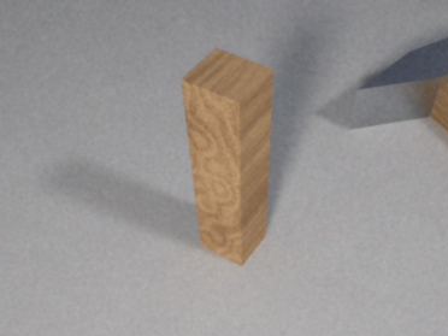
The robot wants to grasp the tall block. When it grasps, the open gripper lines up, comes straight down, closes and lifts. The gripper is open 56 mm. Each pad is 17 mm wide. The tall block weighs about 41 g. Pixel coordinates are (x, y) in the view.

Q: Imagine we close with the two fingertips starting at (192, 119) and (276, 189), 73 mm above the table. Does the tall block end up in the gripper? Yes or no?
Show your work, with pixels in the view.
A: Way in: clear.
The fingers overlap it by 31 mm from their tips.
Width at the pads: 32 mm
Once gripped, the pads press on it about 5° from head-on.
Weight: about 41 g
Center of mass: (230, 171), 7 mm horizontally from the middle of where it's gripped
The pads can hold that.
Answer: Yes
